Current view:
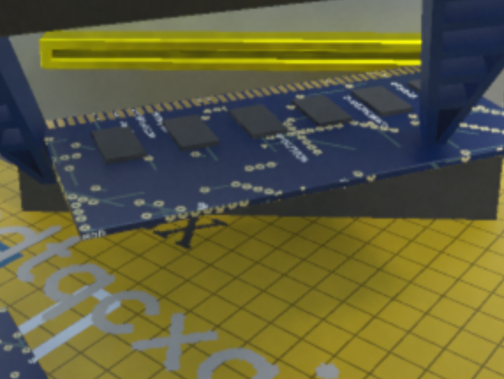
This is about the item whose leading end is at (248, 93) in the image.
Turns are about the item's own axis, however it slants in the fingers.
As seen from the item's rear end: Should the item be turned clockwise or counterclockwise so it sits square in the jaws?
counterclockwise
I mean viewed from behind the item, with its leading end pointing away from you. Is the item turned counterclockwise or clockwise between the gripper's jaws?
clockwise
